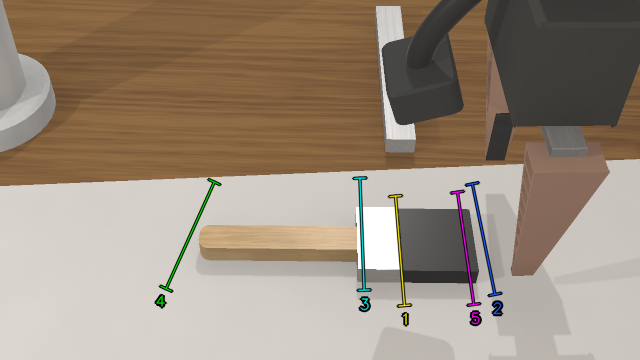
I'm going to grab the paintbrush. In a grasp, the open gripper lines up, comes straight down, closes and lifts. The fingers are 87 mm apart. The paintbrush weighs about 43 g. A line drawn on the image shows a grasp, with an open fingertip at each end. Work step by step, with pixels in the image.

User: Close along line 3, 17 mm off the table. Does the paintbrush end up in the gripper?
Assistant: Open fingertips: [364, 290] and [359, 178]
Way in: clear.
Between the pads: nothing. They close 4 mm short of it.
Answer: No
